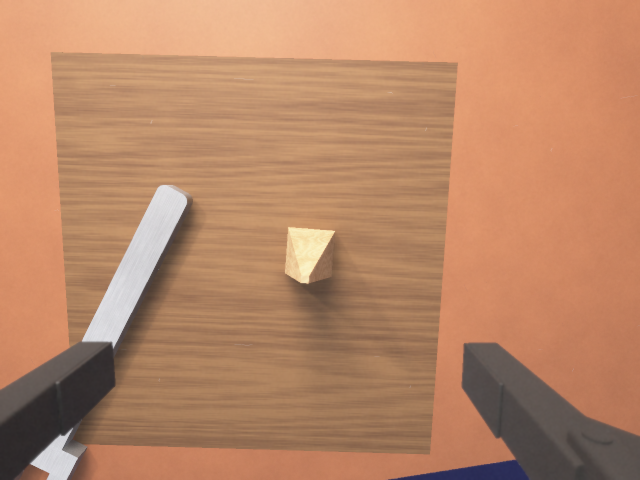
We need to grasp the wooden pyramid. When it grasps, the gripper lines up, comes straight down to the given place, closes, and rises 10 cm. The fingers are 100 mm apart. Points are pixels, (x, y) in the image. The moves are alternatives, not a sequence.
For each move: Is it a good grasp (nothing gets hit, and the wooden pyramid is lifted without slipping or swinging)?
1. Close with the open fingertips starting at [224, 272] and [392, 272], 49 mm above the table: Yes
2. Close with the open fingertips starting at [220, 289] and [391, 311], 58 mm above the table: No
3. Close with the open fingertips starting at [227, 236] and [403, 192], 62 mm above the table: No
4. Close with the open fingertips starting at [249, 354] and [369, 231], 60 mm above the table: No
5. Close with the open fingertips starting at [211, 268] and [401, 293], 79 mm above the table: Yes
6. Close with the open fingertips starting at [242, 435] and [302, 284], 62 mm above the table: No
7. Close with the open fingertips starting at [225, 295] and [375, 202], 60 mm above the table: No
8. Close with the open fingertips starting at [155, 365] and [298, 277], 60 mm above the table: No
